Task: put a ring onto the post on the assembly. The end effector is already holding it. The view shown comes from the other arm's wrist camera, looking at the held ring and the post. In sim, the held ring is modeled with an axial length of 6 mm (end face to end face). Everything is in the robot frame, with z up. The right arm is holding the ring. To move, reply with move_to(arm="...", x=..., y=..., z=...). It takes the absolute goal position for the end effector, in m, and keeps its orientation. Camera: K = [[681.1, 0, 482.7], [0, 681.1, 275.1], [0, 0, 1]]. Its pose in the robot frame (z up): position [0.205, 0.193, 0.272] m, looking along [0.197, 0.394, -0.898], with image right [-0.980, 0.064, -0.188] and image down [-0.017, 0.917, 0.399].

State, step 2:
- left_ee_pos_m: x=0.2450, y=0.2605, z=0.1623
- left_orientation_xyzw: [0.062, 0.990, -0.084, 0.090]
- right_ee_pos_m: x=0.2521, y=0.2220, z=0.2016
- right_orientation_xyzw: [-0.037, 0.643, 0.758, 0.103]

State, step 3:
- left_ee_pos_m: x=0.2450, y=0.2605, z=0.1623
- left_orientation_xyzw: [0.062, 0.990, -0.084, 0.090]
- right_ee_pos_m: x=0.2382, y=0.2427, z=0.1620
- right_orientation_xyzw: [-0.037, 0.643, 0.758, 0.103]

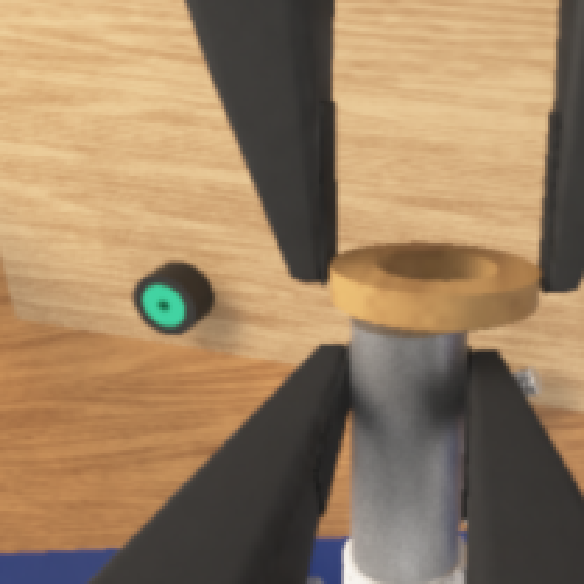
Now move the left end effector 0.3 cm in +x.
move_to(arm="left", x=0.2480, y=0.2605, z=0.1623)
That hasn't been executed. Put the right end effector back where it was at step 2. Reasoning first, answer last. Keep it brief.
Now at x=0.2382, y=0.2427, z=0.1620
Move by x=0.0139, y=-0.0207, z=0.0396
x: 0.2382 + 0.0139 = 0.2521
y: 0.2427 - 0.0207 = 0.2220
z: 0.1620 + 0.0396 = 0.2016
Final answer: move_to(arm="right", x=0.2521, y=0.2220, z=0.2016)
